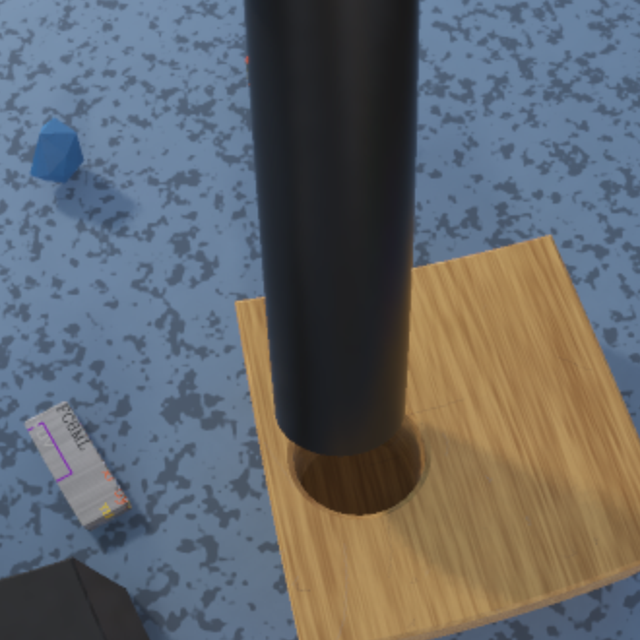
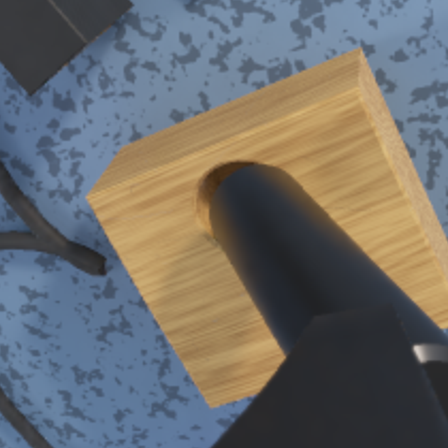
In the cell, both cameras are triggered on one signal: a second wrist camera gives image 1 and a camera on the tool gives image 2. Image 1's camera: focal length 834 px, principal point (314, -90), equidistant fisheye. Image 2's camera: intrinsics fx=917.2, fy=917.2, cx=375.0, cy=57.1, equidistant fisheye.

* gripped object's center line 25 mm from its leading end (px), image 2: (280, 241)
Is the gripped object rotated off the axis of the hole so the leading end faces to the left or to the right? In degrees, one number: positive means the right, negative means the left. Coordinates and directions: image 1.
1
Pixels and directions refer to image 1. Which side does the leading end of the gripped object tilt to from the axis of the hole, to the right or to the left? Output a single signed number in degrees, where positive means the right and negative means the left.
1
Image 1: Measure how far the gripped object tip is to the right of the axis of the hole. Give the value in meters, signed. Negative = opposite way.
-0.0042
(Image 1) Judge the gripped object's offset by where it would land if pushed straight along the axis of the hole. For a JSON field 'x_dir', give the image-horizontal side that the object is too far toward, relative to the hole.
left
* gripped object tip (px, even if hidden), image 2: (256, 209)
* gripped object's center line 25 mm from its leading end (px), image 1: (338, 331)
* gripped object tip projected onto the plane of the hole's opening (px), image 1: (340, 429)
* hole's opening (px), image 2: (244, 208)
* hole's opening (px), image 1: (359, 453)
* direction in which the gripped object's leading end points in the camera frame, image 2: [-0.36, -0.17, 0.92]
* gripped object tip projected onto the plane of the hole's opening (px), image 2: (260, 192)
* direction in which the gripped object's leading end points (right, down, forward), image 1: [0.03, 0.97, 0.26]
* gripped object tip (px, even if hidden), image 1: (340, 413)
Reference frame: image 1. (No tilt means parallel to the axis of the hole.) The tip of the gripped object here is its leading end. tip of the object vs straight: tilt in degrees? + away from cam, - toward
-21°
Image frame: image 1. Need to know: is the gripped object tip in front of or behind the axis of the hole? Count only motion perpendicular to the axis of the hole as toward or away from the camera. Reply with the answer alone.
behind
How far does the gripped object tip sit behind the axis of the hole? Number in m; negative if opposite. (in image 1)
0.0059
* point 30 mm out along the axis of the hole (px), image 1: (361, 410)
